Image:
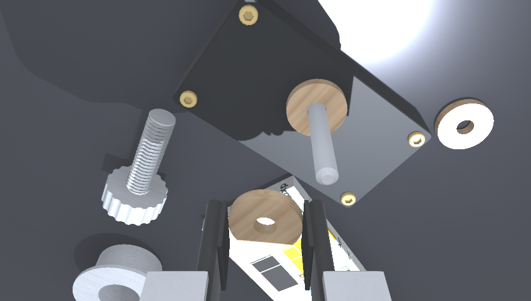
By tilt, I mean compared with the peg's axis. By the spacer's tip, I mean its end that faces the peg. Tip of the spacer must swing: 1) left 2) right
1
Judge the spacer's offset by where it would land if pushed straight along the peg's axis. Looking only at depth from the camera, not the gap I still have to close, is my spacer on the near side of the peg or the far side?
It's on the far side.
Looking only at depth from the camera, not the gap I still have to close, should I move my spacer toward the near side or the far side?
Toward the near side.
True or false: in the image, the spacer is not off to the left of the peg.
False
